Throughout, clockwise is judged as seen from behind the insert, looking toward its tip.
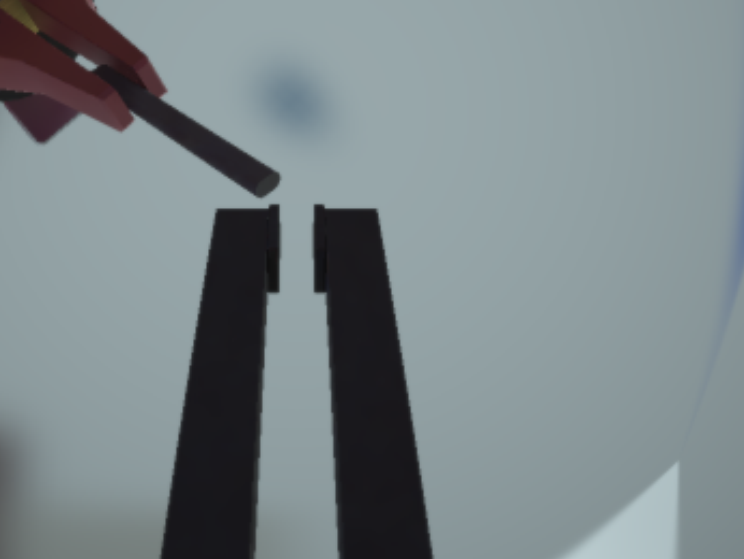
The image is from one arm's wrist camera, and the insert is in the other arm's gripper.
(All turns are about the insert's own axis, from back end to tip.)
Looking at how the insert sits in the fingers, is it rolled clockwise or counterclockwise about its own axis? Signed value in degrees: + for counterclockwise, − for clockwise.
13
